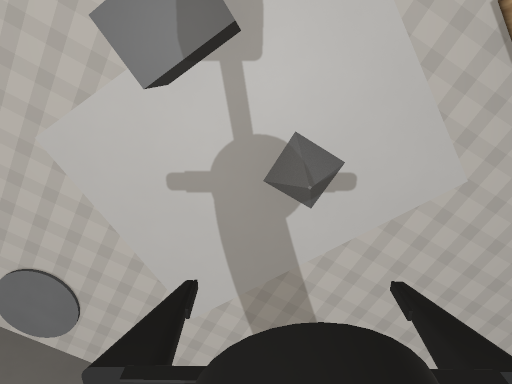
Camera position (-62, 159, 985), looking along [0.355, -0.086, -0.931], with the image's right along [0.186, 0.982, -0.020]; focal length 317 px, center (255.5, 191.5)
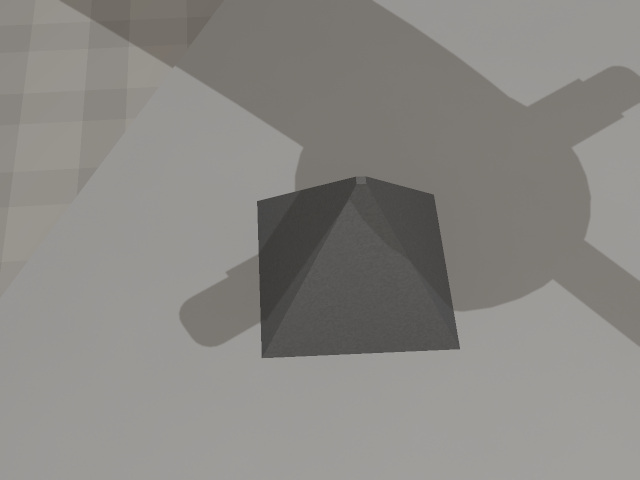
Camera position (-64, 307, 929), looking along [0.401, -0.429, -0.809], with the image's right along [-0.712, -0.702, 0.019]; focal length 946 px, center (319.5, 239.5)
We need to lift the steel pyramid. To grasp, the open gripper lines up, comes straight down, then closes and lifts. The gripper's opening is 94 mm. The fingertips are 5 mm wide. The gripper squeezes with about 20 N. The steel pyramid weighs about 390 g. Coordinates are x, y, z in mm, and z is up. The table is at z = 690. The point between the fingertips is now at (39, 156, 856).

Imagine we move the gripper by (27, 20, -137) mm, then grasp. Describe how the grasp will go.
The fingers miss it, and close on air.
